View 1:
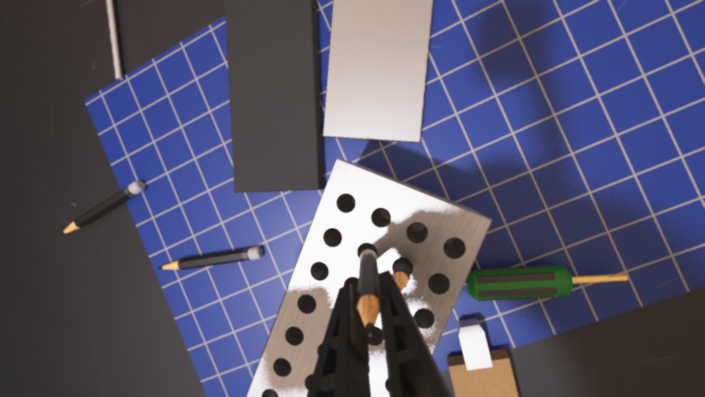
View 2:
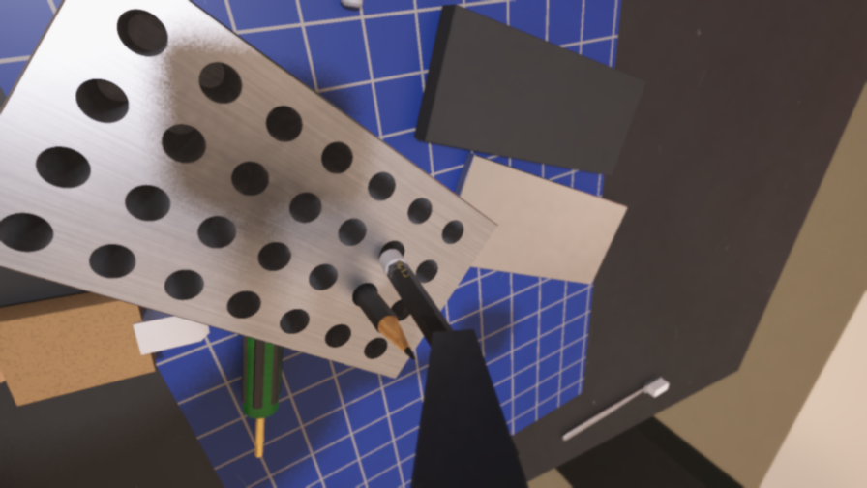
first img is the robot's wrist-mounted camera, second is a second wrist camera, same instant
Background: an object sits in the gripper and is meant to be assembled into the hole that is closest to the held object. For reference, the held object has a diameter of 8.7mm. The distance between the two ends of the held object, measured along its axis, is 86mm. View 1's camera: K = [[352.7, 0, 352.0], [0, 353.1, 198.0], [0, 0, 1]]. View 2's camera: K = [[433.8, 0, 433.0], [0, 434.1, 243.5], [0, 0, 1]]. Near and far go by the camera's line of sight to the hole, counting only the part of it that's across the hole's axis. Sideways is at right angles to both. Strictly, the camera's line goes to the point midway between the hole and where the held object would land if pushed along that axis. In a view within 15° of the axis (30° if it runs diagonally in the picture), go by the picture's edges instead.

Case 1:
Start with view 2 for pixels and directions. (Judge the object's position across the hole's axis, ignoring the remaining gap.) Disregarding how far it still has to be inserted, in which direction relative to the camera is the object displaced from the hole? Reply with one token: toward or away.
toward
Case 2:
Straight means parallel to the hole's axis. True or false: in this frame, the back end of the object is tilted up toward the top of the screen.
False
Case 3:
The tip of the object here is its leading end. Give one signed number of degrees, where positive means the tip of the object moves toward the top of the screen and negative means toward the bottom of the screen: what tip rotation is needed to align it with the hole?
-7.6
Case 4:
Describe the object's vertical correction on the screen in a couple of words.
Move it up
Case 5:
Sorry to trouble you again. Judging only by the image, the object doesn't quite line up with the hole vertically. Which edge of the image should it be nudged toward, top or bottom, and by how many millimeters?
Top, 2 mm
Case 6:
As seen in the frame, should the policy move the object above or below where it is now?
Above
